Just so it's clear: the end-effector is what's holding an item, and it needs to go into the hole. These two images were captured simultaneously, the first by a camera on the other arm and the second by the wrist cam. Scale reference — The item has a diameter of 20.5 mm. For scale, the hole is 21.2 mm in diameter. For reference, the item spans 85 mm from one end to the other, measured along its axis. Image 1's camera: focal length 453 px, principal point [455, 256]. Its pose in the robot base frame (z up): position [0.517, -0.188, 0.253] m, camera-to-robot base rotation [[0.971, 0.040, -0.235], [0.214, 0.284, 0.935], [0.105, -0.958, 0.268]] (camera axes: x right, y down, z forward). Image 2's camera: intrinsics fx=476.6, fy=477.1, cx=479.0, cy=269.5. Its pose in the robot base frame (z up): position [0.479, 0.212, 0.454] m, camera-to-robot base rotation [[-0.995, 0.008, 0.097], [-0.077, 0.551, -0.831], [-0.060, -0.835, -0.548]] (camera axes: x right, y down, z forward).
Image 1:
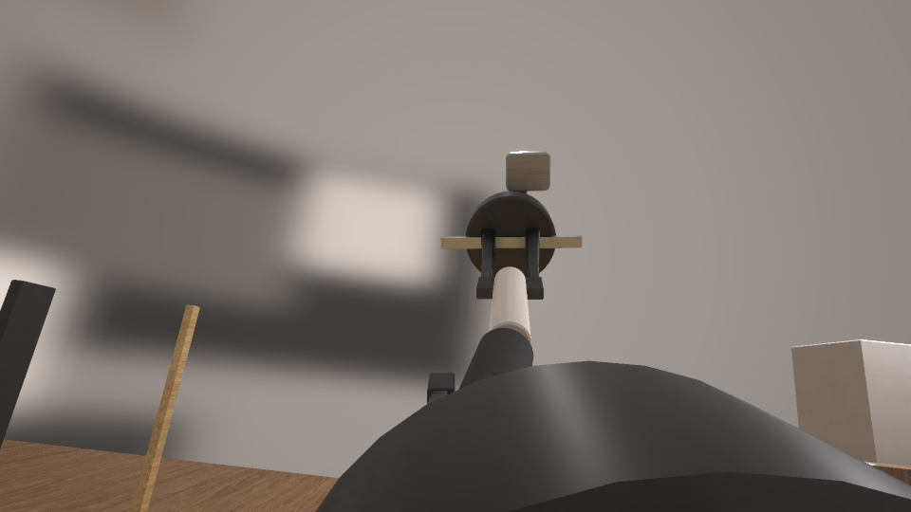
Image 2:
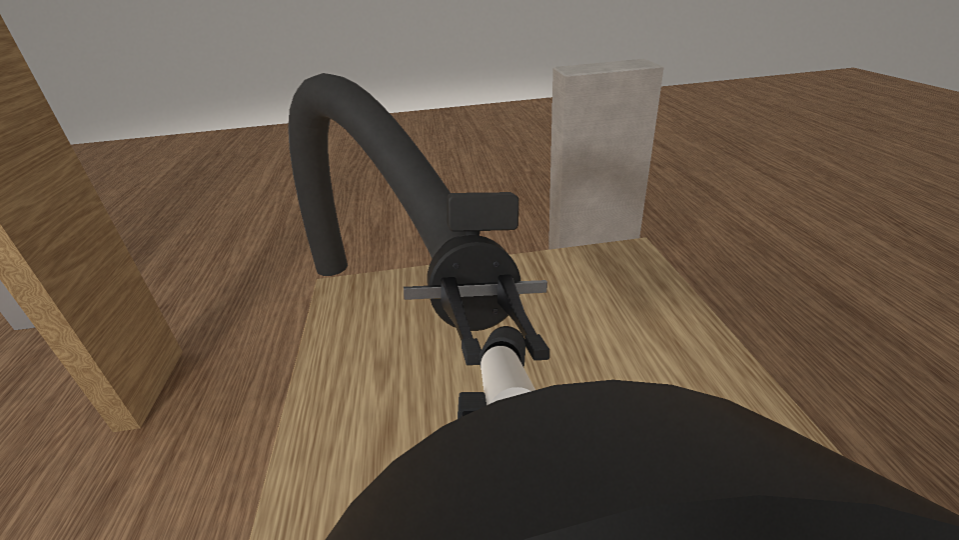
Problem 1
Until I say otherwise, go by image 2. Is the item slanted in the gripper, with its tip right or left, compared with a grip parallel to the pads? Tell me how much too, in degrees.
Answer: 0.0 deg
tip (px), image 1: [509, 342]
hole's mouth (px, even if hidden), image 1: [505, 353]
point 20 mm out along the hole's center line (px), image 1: [511, 333]
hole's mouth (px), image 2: [501, 360]
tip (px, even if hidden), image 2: [500, 364]
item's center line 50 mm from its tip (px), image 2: [508, 389]
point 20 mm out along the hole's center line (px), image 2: [499, 368]
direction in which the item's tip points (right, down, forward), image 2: [-0.02, -0.01, 1.00]
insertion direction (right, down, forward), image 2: [0.11, -0.02, 0.99]
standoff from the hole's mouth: 11.3 mm
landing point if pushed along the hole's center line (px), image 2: [501, 360]
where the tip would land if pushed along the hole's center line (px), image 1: [505, 353]
